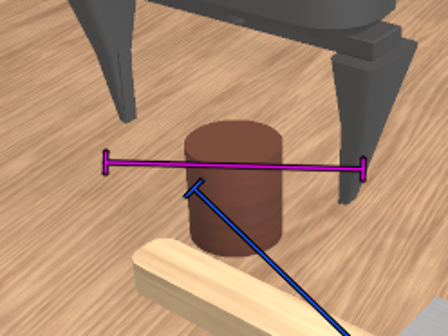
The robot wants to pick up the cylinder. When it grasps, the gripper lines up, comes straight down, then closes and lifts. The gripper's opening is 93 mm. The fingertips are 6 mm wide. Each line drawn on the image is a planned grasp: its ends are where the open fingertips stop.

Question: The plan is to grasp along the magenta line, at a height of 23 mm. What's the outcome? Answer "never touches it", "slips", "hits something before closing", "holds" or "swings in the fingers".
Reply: holds
